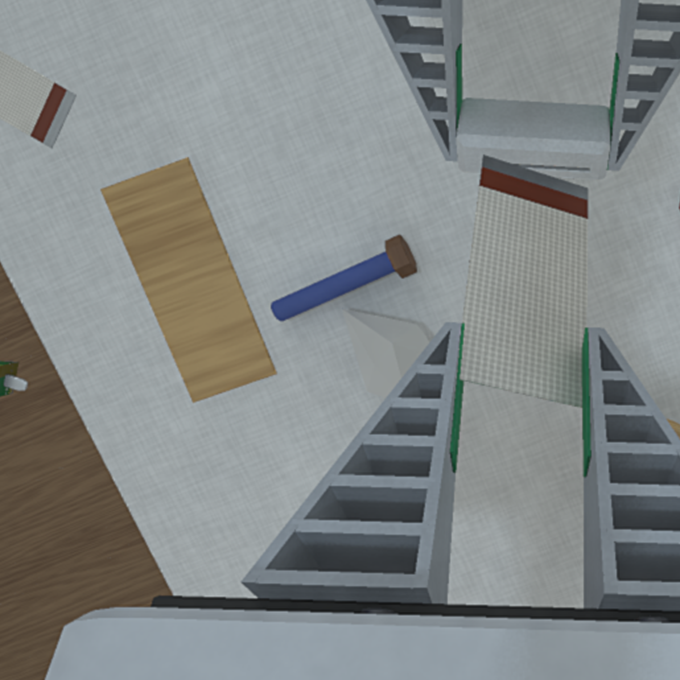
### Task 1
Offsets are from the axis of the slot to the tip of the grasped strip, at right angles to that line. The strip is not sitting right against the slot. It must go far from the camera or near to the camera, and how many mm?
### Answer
Far from the camera, by 12 mm.

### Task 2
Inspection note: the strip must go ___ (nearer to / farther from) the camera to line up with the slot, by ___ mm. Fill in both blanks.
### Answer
Farther from, 12 mm

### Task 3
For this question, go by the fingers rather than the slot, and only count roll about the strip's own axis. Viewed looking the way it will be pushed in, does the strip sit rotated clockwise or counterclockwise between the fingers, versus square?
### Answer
clockwise

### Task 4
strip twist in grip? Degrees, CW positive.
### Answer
+18°

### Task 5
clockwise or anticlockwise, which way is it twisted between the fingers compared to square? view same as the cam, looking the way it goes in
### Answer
clockwise

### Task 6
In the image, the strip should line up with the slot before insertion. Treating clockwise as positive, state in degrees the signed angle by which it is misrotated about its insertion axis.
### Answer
+18°

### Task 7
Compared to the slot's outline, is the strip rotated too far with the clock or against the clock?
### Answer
with
